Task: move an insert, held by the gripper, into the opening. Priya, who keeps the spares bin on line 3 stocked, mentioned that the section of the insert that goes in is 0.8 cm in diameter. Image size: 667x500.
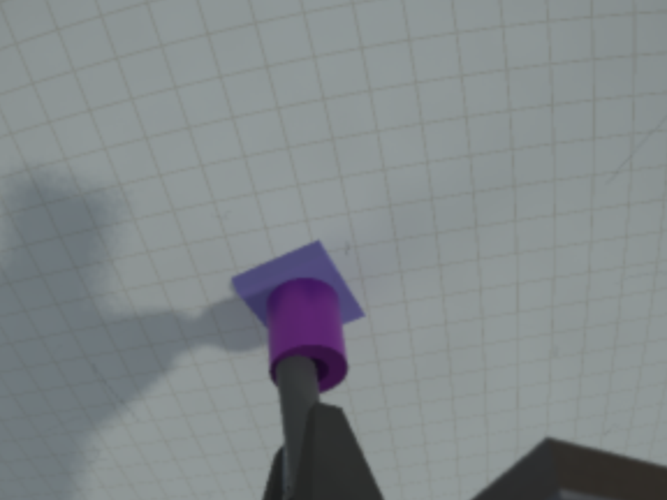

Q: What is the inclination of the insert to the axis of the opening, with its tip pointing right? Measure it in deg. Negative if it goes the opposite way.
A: -3
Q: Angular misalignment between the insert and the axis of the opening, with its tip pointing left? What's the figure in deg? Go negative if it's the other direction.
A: 3
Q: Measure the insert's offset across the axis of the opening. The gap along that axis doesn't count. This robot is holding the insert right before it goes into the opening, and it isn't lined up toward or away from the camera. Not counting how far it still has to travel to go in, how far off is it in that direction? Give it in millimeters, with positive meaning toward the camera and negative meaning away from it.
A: +1 mm
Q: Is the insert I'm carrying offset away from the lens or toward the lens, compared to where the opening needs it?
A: It's offset toward the lens.
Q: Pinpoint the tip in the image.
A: [295, 369]
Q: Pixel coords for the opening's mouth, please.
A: [308, 371]
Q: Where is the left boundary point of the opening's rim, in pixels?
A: [288, 372]
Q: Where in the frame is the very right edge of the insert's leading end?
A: [315, 366]
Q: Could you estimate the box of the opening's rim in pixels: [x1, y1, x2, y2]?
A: [288, 357, 329, 383]
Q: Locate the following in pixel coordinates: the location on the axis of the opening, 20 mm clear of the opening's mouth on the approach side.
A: [316, 453]
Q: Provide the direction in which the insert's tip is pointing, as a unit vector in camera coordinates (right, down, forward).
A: [-0.09, -0.74, 0.67]
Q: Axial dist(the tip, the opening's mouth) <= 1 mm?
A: Yes
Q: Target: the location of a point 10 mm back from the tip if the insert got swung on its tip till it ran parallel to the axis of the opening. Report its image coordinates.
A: [298, 408]
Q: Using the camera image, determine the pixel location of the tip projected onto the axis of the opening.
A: [308, 372]
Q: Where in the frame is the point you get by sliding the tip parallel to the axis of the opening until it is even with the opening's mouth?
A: [295, 367]
